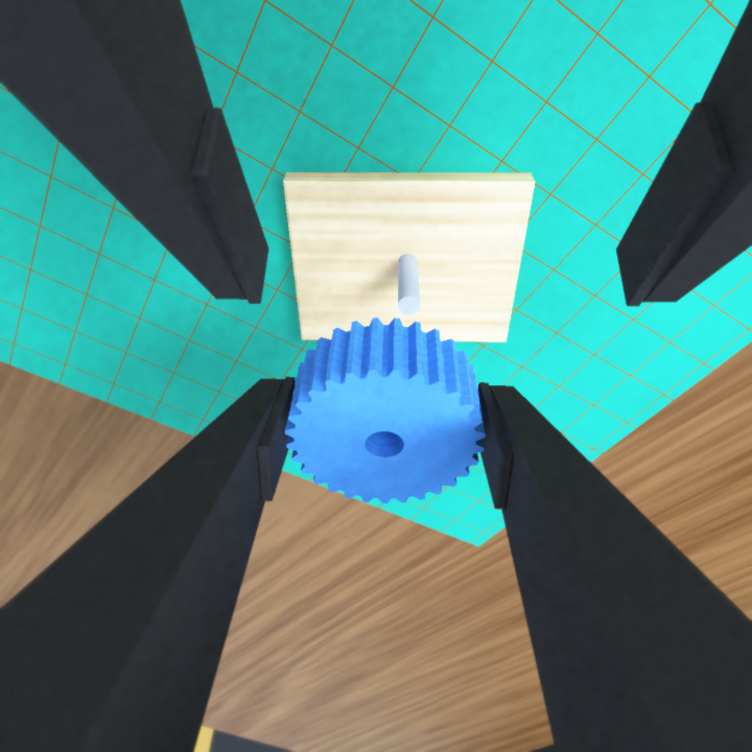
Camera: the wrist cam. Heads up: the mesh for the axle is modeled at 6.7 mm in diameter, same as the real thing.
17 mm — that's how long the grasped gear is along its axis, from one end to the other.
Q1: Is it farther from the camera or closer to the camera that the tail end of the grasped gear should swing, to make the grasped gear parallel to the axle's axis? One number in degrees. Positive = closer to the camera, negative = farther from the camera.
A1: 1
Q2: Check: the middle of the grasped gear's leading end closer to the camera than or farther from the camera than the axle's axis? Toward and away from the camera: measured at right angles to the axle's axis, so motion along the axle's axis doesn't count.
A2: Closer
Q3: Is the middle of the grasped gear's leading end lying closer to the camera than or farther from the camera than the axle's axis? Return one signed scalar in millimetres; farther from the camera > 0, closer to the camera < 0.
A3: -4
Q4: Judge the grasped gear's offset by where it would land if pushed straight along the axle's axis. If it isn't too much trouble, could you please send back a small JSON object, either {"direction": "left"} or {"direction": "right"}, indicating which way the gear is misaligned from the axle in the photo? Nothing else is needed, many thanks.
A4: {"direction": "left"}
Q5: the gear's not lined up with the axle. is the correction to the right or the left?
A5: to the right
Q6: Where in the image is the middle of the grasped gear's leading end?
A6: (386, 390)
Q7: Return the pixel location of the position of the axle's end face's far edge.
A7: (409, 315)
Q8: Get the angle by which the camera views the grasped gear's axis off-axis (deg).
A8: 43 deg
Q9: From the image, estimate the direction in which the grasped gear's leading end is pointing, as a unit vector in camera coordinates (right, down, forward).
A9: [0.03, -0.67, 0.75]
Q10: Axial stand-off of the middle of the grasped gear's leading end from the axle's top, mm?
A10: 42 mm
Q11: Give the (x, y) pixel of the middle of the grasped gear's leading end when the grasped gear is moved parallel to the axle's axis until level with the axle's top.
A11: (387, 294)
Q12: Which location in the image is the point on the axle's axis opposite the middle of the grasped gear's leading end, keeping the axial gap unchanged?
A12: (412, 403)
